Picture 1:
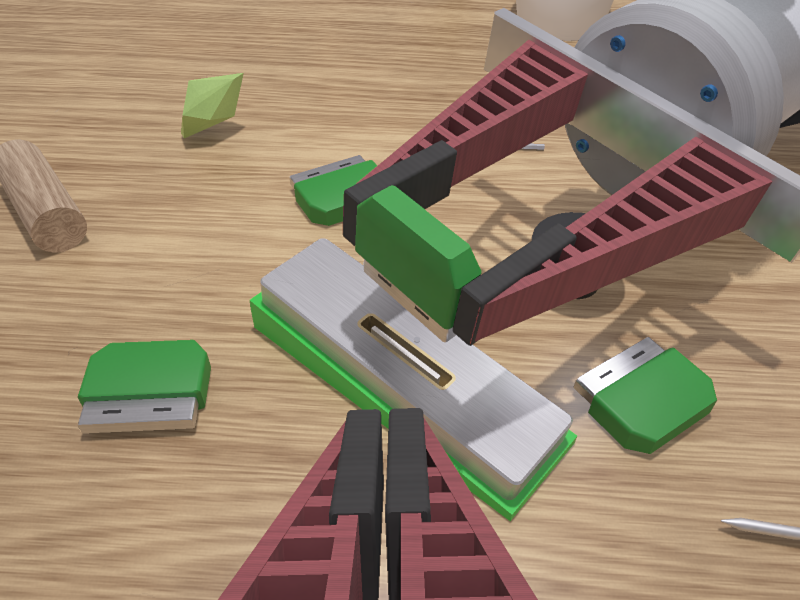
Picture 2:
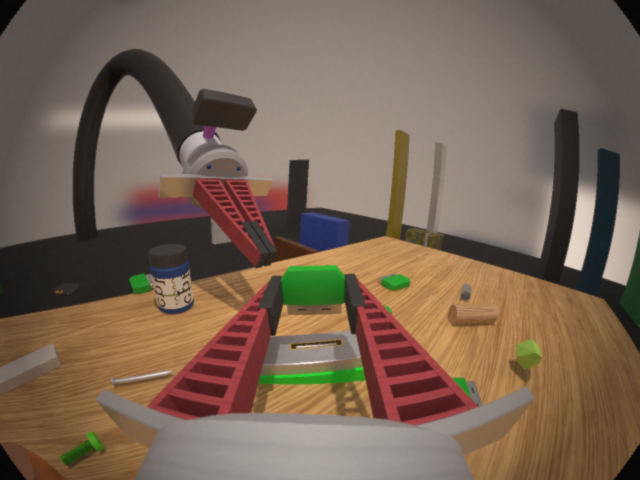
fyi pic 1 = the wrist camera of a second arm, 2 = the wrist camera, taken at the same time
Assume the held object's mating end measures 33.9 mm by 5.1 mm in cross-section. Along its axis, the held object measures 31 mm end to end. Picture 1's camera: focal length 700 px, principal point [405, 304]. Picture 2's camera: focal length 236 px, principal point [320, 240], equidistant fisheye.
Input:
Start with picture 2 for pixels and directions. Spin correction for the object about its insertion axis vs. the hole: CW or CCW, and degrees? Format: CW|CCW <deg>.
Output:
CCW 6
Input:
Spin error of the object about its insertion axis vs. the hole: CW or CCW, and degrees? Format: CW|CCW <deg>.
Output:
CW 6
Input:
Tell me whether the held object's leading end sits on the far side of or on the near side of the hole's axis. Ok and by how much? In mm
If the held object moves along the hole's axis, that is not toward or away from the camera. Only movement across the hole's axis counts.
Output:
far side, 2.2 mm
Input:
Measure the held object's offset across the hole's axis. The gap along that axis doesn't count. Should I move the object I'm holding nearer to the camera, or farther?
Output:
I should move it nearer.
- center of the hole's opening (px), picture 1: [405, 350]
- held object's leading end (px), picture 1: [408, 301]
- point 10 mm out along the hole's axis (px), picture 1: [408, 330]
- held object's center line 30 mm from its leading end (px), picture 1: [419, 222]
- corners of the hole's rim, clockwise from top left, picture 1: [359, 323], [370, 314], [453, 377], [442, 388]
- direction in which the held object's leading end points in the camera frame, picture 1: [-0.09, 0.64, 0.76]
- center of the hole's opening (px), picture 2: [316, 344]
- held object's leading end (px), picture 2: [314, 312]
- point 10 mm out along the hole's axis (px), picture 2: [315, 333]
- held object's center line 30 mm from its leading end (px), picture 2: [312, 269]
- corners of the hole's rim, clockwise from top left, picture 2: [291, 344], [340, 339], [342, 344], [291, 349]
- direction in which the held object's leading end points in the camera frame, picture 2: [0.03, 0.96, 0.26]
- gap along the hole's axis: 24.9 mm
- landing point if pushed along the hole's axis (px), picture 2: [316, 342]
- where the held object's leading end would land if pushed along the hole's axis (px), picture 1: [400, 354]
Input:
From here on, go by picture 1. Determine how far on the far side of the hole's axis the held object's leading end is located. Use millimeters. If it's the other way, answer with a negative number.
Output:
-1.9
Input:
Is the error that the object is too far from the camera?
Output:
No
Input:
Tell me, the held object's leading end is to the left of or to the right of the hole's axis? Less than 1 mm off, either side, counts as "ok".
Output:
left
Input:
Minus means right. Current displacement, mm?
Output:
1.2 mm
